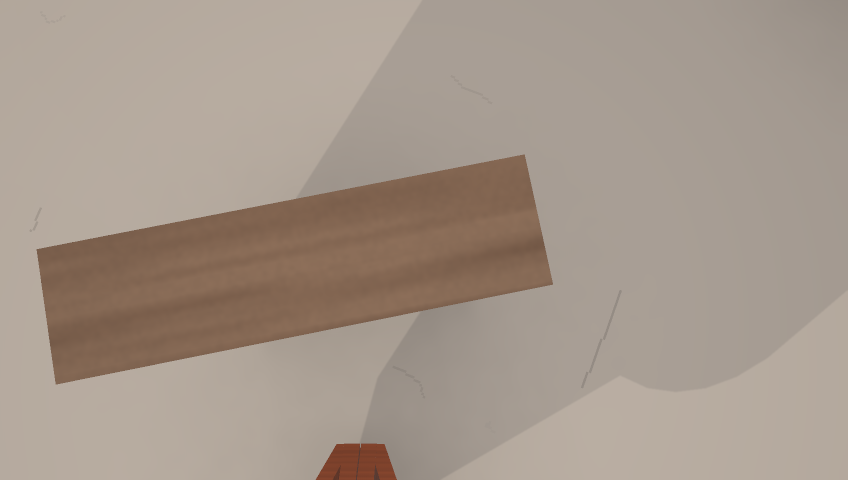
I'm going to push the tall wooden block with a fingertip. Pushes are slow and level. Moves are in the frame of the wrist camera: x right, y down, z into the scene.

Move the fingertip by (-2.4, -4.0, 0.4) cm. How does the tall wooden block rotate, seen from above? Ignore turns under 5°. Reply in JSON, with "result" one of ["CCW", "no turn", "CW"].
{"result": "CW"}

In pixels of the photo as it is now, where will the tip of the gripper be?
(238, 263)

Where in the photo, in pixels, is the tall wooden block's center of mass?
(341, 279)

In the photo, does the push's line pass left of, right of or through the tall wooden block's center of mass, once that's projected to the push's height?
Left of it
